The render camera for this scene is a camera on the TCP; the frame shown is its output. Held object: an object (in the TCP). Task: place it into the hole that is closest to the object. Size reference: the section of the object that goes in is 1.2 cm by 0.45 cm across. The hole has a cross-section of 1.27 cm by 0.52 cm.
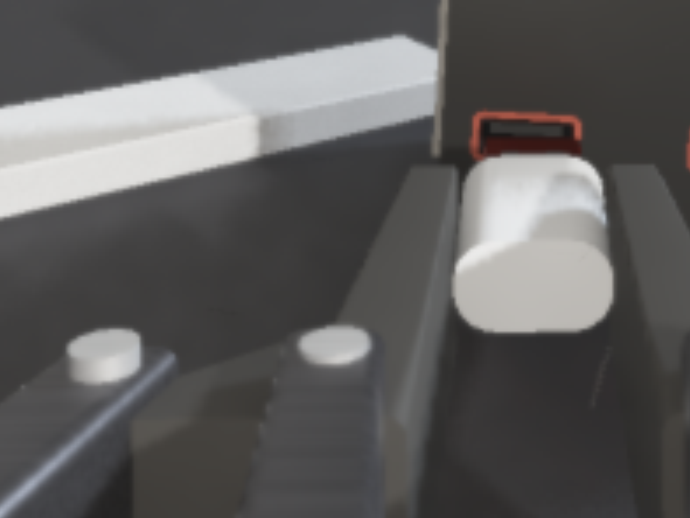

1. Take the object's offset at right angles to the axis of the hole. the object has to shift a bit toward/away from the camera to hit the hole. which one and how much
away, 1.1 mm

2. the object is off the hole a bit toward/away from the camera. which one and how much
toward, 1.1 mm

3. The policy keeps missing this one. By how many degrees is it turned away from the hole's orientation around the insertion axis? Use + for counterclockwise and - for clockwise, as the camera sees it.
4°

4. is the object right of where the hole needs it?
yes
